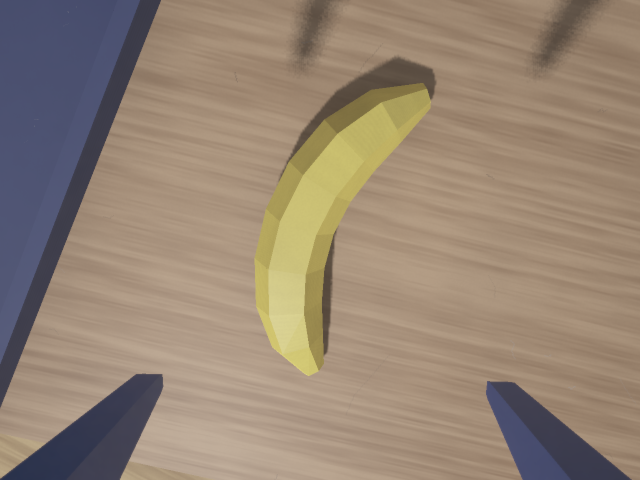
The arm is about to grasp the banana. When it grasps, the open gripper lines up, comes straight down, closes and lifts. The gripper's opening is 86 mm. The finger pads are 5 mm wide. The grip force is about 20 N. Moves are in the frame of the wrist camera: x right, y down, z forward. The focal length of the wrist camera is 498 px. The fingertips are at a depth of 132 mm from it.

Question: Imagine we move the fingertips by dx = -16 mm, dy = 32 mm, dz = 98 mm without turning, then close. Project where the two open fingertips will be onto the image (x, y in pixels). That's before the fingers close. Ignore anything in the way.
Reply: (195, 390) and (380, 394)

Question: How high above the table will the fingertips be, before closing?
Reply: 12 mm

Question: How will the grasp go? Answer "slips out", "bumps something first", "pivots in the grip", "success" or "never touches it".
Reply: never touches it

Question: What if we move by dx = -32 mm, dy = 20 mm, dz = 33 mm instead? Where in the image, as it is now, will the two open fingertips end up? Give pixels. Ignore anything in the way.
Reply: (99, 413) and (356, 419)
